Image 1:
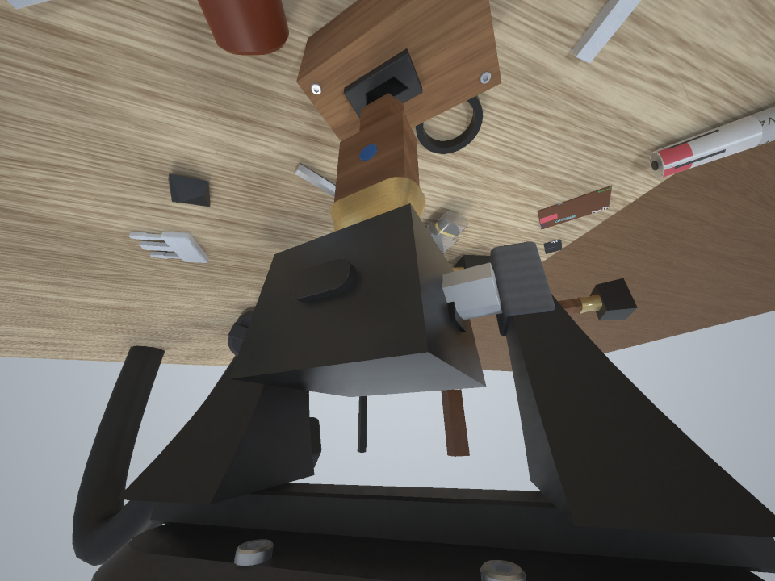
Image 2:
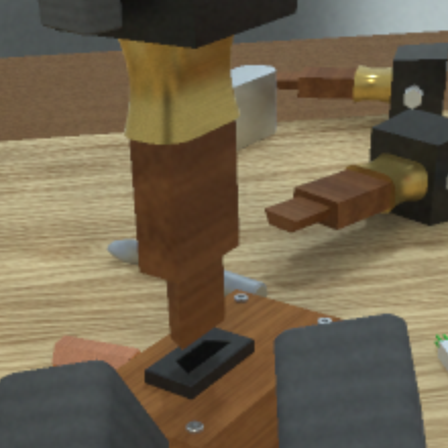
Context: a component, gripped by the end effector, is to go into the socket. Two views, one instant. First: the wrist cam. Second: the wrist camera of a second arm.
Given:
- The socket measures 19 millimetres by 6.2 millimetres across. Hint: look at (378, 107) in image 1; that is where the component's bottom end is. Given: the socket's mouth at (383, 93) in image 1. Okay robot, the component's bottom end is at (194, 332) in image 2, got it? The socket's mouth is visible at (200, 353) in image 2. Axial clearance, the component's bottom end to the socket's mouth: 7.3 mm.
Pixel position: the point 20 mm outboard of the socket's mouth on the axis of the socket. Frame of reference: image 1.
(383, 124)
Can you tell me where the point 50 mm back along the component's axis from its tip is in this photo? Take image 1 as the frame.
(376, 203)
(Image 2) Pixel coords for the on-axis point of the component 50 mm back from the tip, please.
(184, 133)
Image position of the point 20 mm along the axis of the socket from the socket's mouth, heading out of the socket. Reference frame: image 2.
(197, 282)
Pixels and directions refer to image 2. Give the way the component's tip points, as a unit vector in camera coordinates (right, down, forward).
[0.03, 0.83, 0.56]
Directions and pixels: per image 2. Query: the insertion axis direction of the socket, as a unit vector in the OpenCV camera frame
[0.03, 0.83, 0.55]
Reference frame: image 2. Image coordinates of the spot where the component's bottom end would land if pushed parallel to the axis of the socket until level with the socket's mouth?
(195, 357)
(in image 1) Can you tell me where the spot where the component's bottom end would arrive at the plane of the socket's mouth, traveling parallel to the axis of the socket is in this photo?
(378, 96)
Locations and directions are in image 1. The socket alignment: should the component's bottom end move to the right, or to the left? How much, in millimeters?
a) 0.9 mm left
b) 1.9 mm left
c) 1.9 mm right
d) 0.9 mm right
c
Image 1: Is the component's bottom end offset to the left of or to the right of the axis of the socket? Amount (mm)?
Left, 1.9 mm
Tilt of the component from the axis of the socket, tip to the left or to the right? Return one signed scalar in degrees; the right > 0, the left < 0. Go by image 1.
0
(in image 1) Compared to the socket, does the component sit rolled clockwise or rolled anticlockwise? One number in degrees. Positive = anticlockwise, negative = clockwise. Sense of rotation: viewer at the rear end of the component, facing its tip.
0
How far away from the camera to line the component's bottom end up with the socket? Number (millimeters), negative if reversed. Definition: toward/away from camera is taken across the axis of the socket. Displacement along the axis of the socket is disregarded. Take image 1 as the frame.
-1.3
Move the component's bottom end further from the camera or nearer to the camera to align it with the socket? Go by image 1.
Nearer
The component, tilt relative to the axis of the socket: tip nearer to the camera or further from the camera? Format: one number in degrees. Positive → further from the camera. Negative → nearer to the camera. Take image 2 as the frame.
0
